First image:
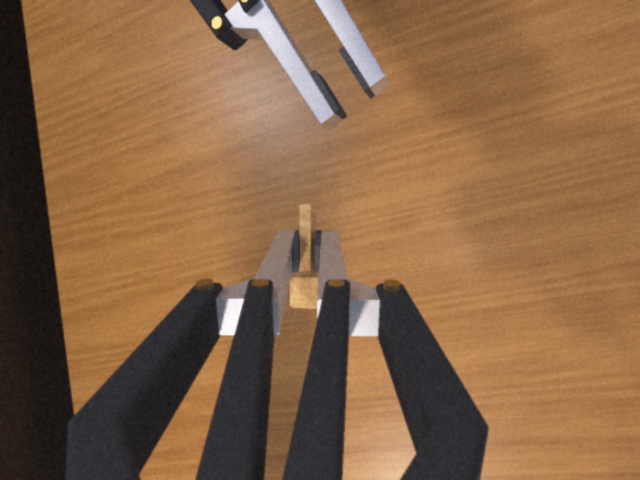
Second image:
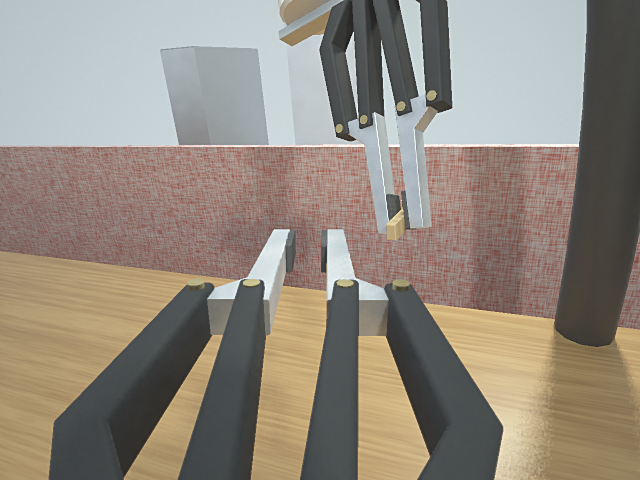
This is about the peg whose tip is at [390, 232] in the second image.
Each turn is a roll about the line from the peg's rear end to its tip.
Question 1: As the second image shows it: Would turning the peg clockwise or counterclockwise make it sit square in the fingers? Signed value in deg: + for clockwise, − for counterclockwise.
-14
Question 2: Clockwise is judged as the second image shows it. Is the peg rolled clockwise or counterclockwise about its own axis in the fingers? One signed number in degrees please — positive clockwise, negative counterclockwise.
14
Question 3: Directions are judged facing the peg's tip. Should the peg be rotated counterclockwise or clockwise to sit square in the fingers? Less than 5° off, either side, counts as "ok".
Counterclockwise
